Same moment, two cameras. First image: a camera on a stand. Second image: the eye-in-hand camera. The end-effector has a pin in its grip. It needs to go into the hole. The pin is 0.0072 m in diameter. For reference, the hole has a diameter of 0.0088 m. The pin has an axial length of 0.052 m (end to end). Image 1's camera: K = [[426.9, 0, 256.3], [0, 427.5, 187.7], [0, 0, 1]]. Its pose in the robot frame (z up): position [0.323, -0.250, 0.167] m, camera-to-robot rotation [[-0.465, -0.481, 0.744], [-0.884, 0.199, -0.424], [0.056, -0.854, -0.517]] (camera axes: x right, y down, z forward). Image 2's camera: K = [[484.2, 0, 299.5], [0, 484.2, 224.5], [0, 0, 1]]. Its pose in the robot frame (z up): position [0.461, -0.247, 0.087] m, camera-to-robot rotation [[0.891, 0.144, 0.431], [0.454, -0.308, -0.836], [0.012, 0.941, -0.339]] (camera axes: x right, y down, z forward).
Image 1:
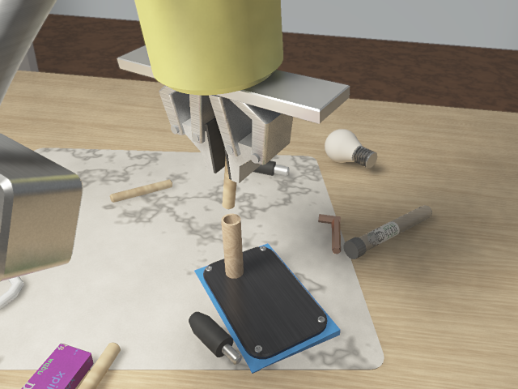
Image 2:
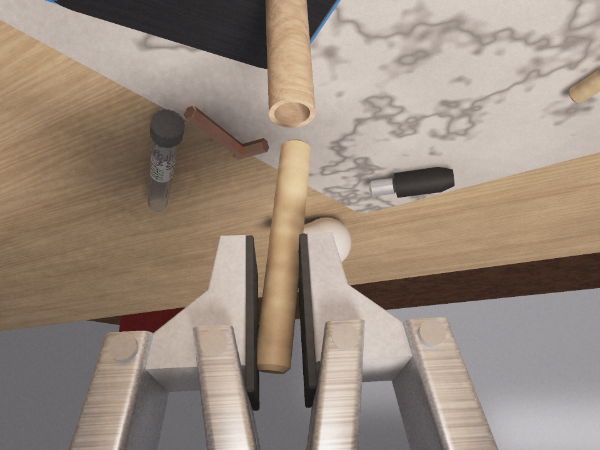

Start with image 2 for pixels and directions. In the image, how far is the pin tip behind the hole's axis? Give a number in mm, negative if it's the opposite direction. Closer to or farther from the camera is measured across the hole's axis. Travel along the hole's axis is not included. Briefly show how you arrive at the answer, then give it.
Image 2: tip at [296, 145], hole at [292, 113]
Image 1: tip at [228, 206], hole at [230, 219]
Let g be the gap along the axis, d the offset away from image 2's camera, and s the offset to the right in image 2
s ≈ 0.6 mm
In image 2 it looks 7.3 mm out along the axis: 0.8 g + 0.6 d = 7.3
In image 1 it looks -1.0 mm across the axis (right is positive): 0.64 d - 0.77 s = -1.0
Solving: g = 9.8 mm, d = -0.8 mm
Answer: -0.8

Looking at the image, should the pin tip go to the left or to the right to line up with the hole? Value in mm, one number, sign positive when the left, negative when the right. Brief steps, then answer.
Tip at [296, 145], hole at [292, 113]
Gap along the axis ≈ 9.7 mm
Pushed straight in, it lands at [294, 111]
Its miss has a component of 2.3 px to the right
Scale that way ≈ 4.08 px/mm
Offset = 2.3 / 4.08 = 0.6 mm
Answer: 0.6

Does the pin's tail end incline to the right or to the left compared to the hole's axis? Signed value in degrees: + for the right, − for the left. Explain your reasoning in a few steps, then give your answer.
Tip at [296, 145]
50 mm back along its center line: [272, 362]
If it were straight, that would be at [309, 362]
The difference has a component of 36.4 px to the left
At about 5.14 px/mm, that's 36.4 / 5.14 = 7.1 mm
Its tail end leans asin(7.1 / 50) = 8° that way, so its tip points to the right
Answer: -8

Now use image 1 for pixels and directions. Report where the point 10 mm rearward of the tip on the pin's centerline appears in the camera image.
[229, 192]

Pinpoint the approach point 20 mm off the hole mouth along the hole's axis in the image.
[229, 191]

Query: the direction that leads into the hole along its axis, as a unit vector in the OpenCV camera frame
[0.02, 0.83, 0.55]

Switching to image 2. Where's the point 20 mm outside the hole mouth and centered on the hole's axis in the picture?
[296, 185]

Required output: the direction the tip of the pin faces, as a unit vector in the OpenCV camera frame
[0.09, -0.91, 0.40]

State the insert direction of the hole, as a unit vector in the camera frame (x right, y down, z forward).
[-0.05, -0.91, 0.41]

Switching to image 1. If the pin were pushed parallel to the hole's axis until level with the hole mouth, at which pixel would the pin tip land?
[229, 219]

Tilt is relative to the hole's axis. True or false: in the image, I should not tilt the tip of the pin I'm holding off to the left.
True

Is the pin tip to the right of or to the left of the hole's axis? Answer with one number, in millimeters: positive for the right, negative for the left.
-1.0

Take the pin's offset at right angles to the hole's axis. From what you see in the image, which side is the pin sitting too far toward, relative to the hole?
The left
